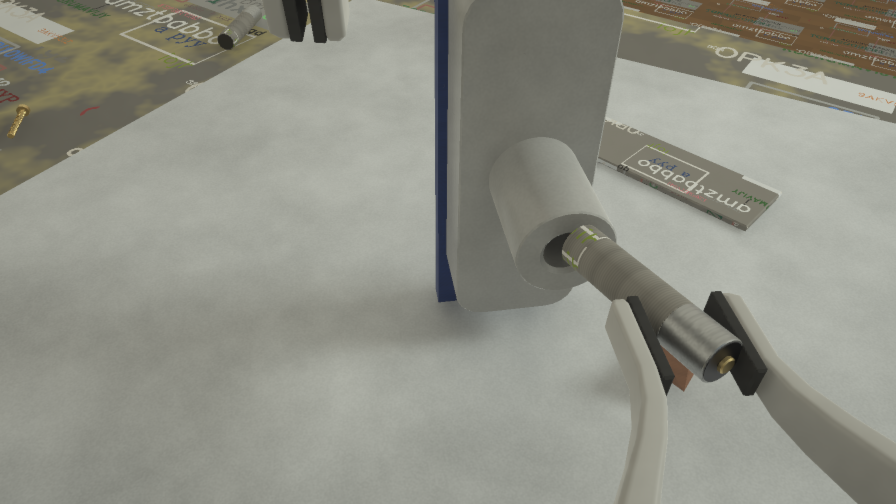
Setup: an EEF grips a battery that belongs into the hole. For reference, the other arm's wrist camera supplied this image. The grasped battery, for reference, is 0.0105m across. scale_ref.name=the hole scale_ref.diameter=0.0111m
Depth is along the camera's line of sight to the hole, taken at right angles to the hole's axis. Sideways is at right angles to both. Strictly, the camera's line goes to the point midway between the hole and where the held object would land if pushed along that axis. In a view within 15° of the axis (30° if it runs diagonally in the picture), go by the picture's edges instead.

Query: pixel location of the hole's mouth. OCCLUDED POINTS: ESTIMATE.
(566, 253)

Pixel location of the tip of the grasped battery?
(579, 243)

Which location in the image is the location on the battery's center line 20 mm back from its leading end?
(636, 291)

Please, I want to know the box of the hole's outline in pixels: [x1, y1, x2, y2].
[544, 235, 589, 270]

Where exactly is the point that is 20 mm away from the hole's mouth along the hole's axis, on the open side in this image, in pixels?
(593, 313)

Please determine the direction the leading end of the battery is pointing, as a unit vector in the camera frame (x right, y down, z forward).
[-0.48, -0.52, 0.71]

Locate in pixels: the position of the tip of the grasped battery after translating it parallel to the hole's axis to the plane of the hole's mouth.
(576, 238)

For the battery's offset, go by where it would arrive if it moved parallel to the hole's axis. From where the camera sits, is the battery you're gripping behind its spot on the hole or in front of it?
In front

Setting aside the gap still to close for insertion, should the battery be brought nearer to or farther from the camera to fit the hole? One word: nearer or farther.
farther

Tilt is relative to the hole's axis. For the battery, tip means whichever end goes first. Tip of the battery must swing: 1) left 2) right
2
